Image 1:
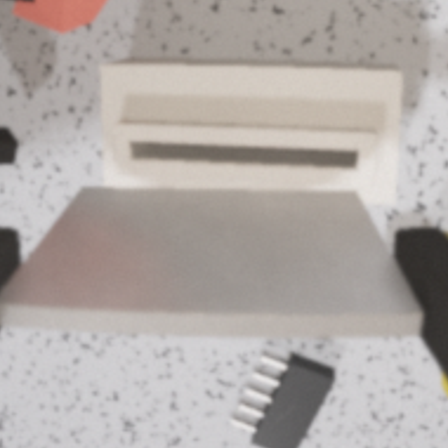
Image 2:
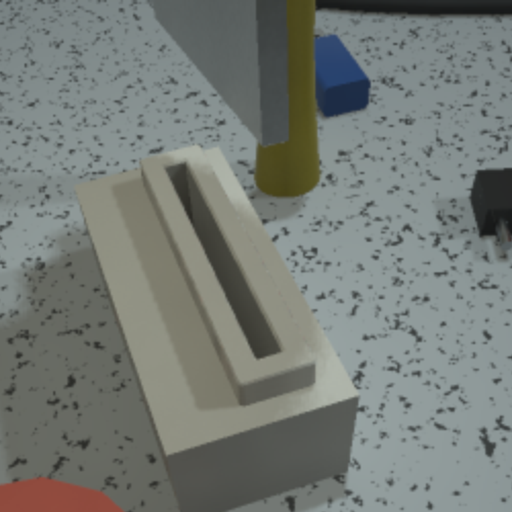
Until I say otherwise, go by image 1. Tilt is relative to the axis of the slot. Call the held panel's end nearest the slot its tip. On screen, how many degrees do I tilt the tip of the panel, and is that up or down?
2°, down

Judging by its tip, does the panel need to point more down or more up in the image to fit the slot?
down

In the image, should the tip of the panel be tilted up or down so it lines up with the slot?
down

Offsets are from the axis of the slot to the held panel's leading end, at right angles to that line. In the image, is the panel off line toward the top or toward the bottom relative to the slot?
Toward the bottom

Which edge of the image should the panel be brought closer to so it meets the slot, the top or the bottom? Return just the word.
top

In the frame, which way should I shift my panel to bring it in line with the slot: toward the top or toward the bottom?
top

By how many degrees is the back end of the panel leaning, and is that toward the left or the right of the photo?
8°, toward the right.

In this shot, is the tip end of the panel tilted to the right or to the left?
It's tilted to the left.

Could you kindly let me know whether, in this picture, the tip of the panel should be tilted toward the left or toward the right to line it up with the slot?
The tip should be tilted toward the right.
